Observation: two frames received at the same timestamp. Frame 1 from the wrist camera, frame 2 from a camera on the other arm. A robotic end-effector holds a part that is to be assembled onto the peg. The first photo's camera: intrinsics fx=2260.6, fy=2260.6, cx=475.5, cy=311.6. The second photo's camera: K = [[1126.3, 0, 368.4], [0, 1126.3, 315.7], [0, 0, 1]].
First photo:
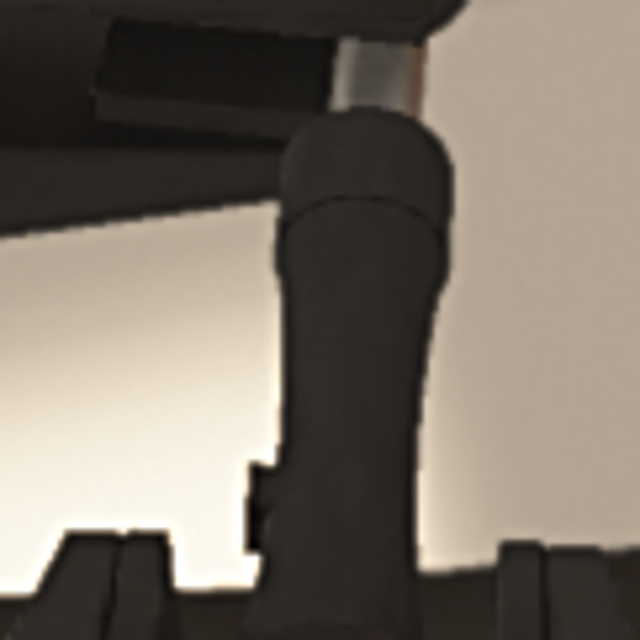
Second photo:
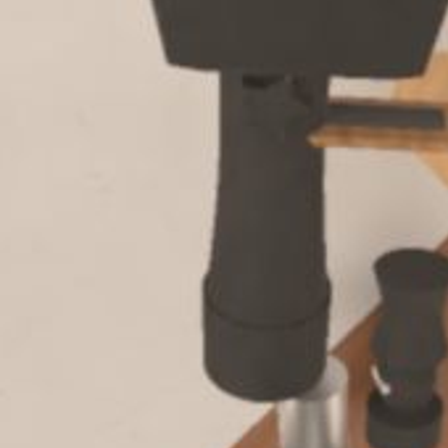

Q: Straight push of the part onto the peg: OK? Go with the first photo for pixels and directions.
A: Not yet. Swing the part's rear end 5 degrees closer to the camera, pivoting on its leading end. Move the part 4.1 mm farther from the camera. Then slide it straight on.
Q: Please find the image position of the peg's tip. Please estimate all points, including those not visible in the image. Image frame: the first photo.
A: x=367, y=205
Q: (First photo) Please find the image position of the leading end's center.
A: x=368, y=170
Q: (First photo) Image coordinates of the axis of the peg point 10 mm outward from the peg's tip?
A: x=357, y=300
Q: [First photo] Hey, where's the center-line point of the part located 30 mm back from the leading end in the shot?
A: x=342, y=528
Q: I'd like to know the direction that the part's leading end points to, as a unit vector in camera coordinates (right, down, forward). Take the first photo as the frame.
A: [0.01, -0.69, 0.72]
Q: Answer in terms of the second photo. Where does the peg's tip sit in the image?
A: x=311, y=376
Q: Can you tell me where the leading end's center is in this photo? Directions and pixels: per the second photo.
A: x=264, y=362
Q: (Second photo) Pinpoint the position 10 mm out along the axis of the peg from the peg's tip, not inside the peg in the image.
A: x=307, y=292
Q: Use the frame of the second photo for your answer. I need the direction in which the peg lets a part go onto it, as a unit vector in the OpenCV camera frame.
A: [0.00, 0.75, 0.66]
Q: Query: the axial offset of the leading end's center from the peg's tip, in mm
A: 1.9 mm
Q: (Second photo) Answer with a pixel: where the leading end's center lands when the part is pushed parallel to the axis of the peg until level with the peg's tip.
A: x=266, y=377
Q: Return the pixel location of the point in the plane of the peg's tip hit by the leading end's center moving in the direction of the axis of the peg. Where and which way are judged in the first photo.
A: x=370, y=153
